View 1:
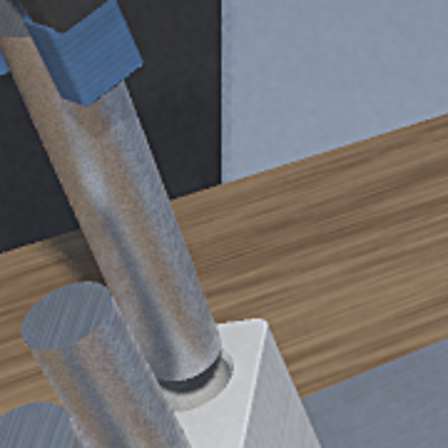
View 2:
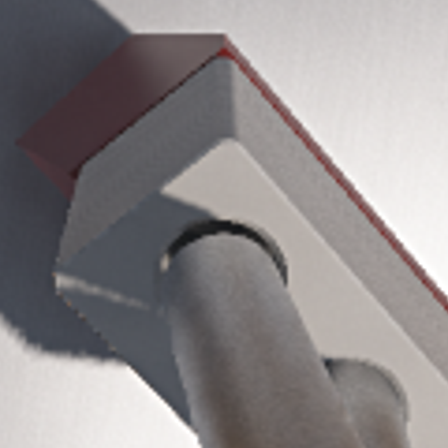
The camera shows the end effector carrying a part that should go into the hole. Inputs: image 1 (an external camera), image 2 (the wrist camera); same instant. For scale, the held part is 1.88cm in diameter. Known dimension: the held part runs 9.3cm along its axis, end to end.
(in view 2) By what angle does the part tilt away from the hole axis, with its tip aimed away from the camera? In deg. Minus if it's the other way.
0
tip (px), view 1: [181, 349]
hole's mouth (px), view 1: [189, 377]
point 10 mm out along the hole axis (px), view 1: [174, 347]
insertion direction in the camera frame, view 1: [0.33, 0.69, 0.64]
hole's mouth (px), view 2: [220, 278]
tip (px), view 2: [220, 290]
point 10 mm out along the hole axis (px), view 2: [220, 304]
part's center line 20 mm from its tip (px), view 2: [241, 346]
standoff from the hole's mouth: 8.2 mm
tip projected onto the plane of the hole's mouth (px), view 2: [220, 270]
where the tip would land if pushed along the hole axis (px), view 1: [193, 374]
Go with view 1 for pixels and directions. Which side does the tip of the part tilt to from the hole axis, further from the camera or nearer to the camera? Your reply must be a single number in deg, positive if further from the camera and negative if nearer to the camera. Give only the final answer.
8
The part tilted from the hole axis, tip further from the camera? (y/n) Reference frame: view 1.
yes
